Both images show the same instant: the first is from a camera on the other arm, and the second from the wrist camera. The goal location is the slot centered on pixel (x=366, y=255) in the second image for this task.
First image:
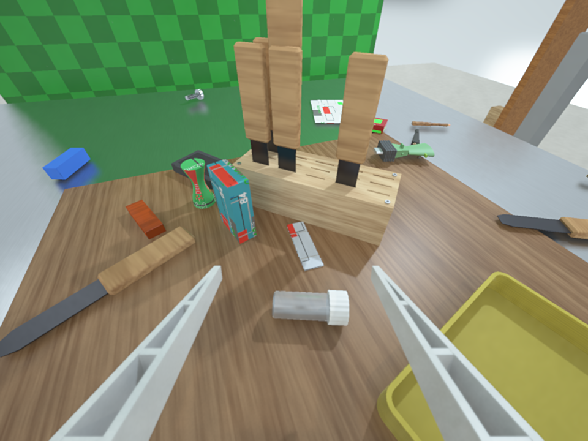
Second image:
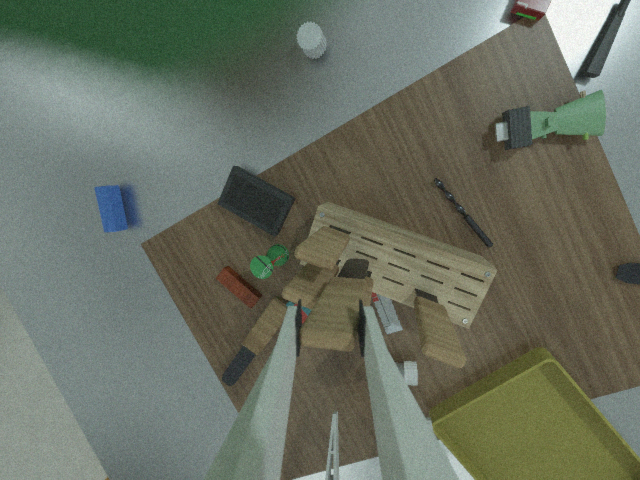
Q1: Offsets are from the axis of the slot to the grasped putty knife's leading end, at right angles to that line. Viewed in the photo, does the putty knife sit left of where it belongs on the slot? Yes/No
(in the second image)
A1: Yes
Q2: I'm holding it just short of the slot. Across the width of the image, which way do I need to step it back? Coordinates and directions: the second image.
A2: To the right.
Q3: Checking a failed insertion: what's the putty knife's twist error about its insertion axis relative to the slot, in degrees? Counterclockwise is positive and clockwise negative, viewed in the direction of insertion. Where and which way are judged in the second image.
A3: 18°
